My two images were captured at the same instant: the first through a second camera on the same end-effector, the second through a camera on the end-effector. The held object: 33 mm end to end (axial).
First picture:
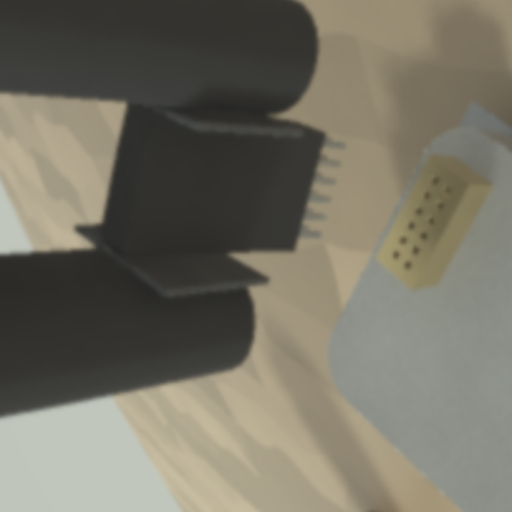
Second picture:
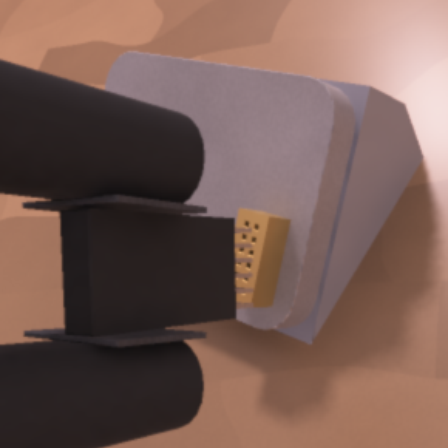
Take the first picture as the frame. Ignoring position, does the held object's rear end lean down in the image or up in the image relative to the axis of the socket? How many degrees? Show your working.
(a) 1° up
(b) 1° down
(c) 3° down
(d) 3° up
Tip at [325, 187]
30 mm back along its center line: [146, 176]
If it were straight, that would be at [148, 189]
The difference has a component of 13.5 px up in the image
At about 9.04 px/mm, that's 13.5 / 9.04 = 1.5 mm
Its rear end leans asin(1.5 / 30) = 3° that way, so its tip points down in the image
=> d
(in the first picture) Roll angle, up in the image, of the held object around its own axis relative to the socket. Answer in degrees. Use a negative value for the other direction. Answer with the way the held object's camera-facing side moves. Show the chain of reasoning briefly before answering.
Across its tip, its midline runs from [312, 233] to [338, 140]
Matched to the socket, that would run from [304, 228] to [346, 145]
So it's rolled about 15° up in the image
=> 15
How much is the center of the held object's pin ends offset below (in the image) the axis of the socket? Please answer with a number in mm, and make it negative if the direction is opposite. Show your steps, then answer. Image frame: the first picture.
Tip at [325, 187], socket at [420, 223]
Gap along the axis ≈ 10.7 mm
Pushed straight in, it lands at [372, 187]
Its miss has a component of 37.5 px up in the image
Scale that way ≈ 6.92 px/mm
Offset = 37.5 / 6.92 = 5.4 mm
=> -5.4
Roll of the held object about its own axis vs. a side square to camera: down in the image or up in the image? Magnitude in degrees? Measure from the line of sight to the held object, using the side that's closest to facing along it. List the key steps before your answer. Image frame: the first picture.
Across its tip, its midline runs from [312, 233] to [338, 140]
Square to the camera, that would run from [321, 236] to [328, 138]
So it's rolled about 15° down in the image
=> down, 15°
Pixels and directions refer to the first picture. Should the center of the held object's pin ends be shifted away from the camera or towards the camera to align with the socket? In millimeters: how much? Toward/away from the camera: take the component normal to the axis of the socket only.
towards, 8.4 mm
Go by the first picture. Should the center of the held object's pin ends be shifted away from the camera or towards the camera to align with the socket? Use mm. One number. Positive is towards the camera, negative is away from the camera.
8.4
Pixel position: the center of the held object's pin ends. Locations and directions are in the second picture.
[245, 267]
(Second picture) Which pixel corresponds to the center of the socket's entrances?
[244, 257]
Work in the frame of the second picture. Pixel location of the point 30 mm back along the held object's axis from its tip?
[95, 272]
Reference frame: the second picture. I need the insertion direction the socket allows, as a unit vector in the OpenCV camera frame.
[0.54, -0.03, 0.84]
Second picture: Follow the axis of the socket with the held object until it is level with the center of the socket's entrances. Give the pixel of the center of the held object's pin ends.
[284, 269]
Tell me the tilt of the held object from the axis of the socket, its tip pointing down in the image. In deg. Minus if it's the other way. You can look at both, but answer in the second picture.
-2
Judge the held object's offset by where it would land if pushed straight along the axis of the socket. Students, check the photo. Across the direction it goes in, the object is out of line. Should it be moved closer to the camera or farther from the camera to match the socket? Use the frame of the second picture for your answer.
Farther
